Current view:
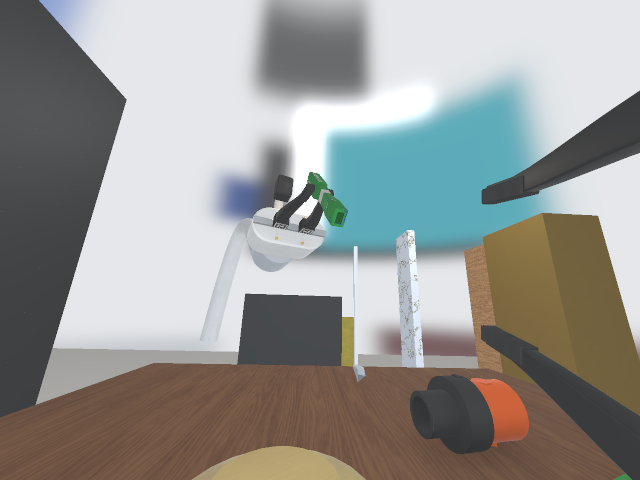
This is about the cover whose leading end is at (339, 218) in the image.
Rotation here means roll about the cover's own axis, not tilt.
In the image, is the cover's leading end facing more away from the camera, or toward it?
toward
